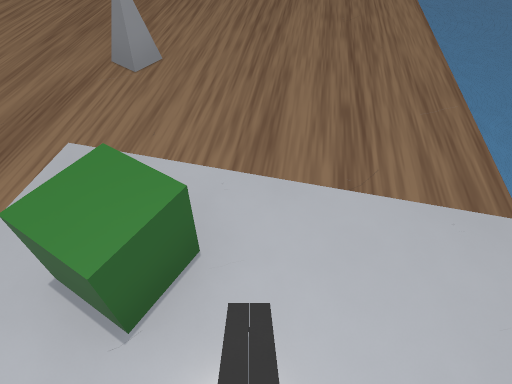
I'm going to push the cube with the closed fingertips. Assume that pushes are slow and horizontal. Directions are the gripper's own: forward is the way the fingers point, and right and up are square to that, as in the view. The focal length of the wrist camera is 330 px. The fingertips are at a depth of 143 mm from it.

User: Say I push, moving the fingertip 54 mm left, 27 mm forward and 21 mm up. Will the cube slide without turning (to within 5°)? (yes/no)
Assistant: yes
